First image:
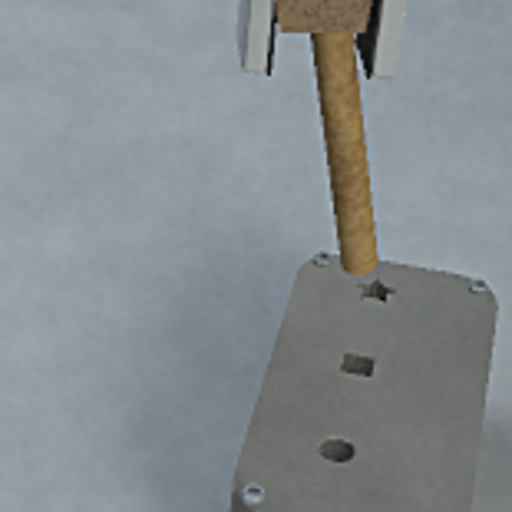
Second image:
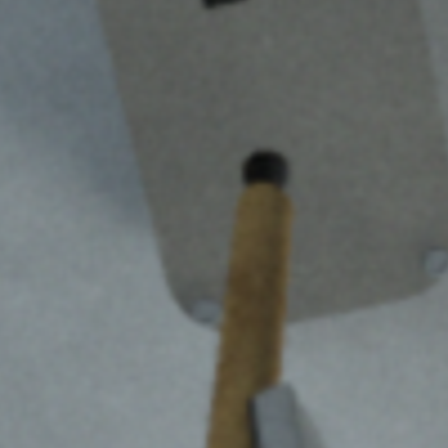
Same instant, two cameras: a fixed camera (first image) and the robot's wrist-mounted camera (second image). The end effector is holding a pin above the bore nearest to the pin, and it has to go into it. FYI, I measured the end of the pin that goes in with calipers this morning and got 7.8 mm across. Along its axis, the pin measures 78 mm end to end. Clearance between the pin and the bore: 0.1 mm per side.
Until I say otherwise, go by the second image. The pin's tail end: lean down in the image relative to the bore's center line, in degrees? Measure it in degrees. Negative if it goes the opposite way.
18

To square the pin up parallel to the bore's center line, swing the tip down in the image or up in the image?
down

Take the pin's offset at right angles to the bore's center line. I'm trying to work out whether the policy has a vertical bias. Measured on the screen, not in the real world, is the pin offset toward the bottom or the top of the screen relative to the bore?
Top

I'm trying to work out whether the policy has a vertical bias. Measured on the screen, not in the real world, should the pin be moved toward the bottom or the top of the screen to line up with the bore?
Bottom

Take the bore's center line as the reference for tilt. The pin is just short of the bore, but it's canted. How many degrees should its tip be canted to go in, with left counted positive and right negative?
+6°

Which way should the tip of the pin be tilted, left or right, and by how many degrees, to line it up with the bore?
Left, 6 degrees
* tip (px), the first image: (359, 261)
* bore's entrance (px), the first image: (337, 449)
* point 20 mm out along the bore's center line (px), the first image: (348, 377)
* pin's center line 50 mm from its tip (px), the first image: (337, 79)
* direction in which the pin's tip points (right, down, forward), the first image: [0.15, 0.64, 0.75]
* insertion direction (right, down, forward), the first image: [-0.07, 0.80, 0.59]
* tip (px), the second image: (264, 208)
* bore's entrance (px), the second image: (265, 173)
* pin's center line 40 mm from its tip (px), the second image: (246, 387)
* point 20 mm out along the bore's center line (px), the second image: (273, 201)
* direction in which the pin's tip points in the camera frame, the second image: [0.11, -0.67, 0.73]
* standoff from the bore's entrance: 45.7 mm
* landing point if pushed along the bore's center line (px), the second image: (248, 142)
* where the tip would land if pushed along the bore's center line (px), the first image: (333, 432)
